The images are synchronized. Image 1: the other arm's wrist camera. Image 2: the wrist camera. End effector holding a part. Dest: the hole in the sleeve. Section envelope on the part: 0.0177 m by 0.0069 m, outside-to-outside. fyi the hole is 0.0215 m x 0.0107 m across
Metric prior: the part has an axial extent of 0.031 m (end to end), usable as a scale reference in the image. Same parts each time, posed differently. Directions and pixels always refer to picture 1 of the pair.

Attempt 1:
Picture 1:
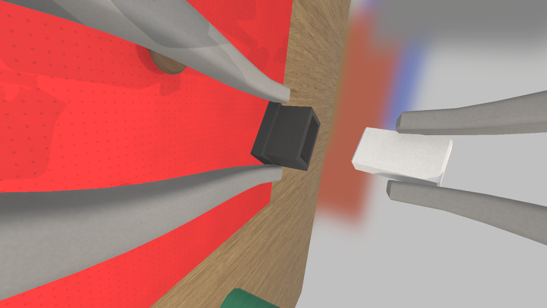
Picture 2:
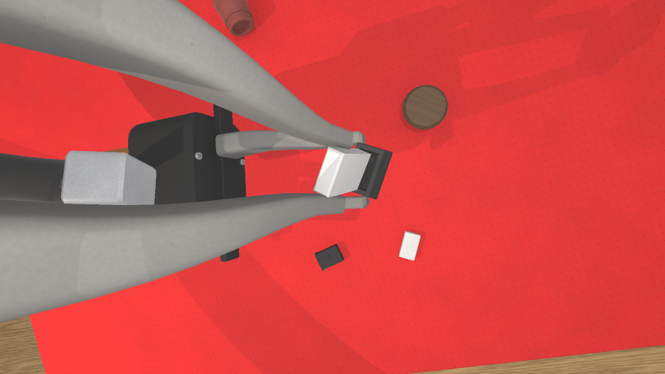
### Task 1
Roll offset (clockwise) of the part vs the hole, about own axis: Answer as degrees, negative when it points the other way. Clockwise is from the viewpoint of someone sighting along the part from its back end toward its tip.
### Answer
5
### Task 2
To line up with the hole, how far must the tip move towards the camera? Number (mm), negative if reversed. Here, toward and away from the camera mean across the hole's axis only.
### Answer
2
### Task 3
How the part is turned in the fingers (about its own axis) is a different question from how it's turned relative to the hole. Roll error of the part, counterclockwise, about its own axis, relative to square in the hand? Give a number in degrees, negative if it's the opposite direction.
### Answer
-18
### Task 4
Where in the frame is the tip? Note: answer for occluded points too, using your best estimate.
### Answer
(359, 147)
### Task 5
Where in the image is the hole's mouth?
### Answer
(309, 139)

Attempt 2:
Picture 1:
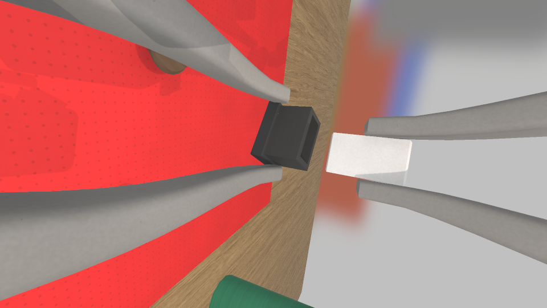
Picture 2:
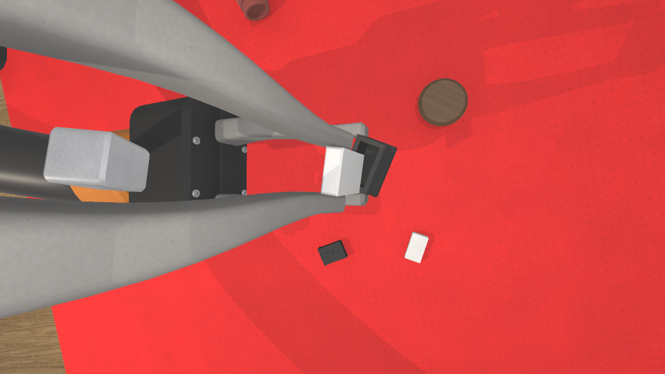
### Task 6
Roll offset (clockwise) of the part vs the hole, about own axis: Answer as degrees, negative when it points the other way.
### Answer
-15
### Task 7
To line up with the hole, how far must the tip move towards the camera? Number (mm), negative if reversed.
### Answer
0
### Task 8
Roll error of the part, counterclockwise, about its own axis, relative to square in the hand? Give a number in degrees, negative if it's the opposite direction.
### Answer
-1
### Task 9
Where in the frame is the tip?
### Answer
(330, 152)
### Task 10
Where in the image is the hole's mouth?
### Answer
(309, 139)

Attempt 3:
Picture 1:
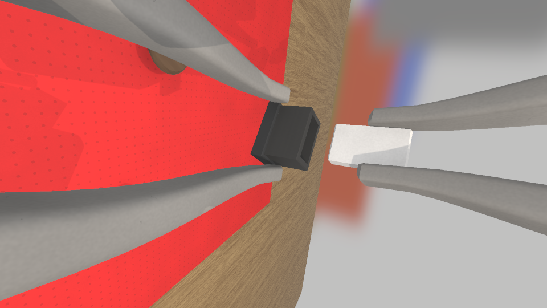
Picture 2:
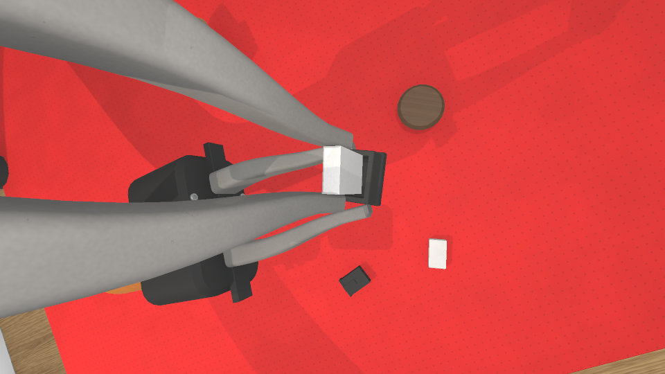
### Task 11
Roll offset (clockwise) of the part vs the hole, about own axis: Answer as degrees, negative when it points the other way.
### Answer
-5
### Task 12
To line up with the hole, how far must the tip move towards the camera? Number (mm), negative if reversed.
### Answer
3
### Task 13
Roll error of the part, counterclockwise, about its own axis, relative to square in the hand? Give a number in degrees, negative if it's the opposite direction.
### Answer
5
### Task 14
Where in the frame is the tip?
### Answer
(332, 144)
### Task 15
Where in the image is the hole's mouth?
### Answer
(309, 139)

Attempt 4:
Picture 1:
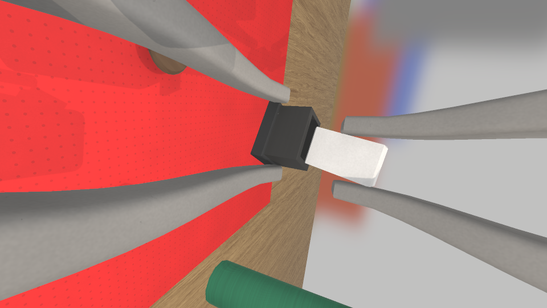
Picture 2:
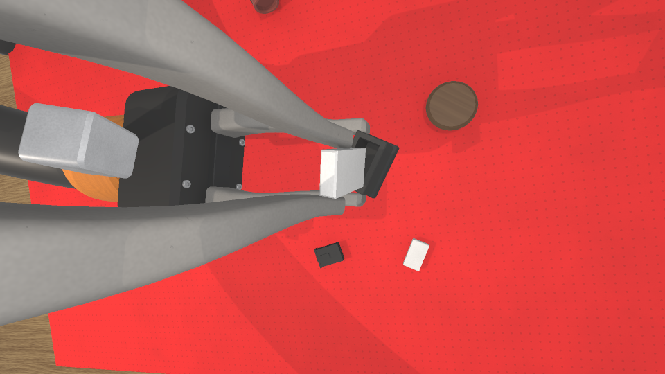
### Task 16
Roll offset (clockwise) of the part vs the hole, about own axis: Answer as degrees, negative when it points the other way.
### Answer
-19
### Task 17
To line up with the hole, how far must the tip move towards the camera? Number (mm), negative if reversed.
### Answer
0
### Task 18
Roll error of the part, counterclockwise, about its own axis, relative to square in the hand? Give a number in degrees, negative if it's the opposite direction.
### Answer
0
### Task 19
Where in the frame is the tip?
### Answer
(312, 145)
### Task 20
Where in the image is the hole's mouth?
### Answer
(309, 139)

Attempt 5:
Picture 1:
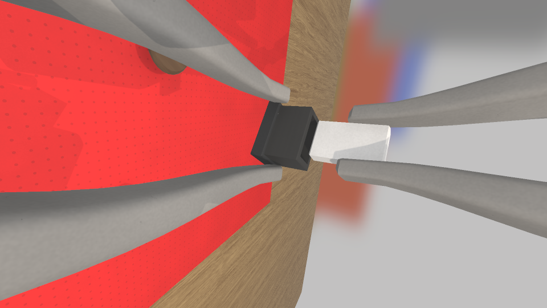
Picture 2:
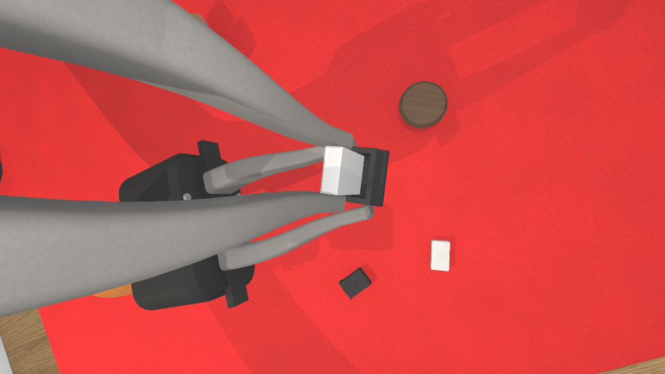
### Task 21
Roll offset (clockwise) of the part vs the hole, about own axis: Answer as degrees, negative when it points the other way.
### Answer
0
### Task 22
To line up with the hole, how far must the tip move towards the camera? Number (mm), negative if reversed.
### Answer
0
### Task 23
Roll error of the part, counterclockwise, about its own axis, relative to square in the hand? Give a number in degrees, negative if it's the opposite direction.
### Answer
0
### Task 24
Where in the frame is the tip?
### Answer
(314, 140)
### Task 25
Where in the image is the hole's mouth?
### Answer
(309, 139)

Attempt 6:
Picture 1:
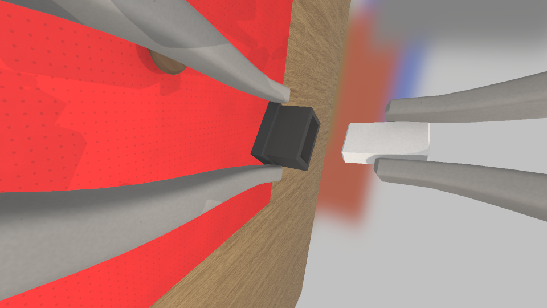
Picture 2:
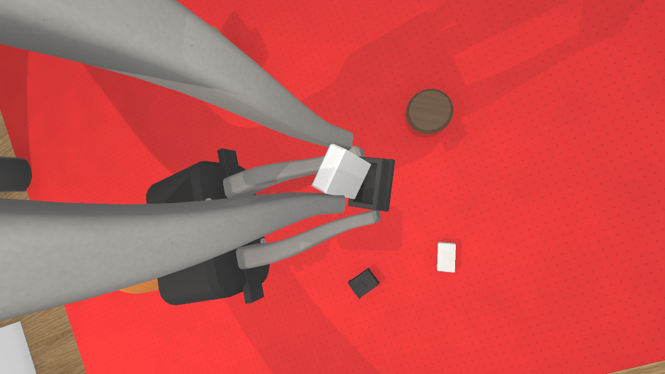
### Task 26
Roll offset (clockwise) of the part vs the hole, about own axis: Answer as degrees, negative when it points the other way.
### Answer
18
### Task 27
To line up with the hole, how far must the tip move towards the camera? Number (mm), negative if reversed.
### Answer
2
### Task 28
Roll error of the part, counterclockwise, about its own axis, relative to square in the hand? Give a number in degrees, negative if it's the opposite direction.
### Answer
-18
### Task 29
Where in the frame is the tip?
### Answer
(345, 142)
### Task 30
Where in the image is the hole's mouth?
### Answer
(309, 139)
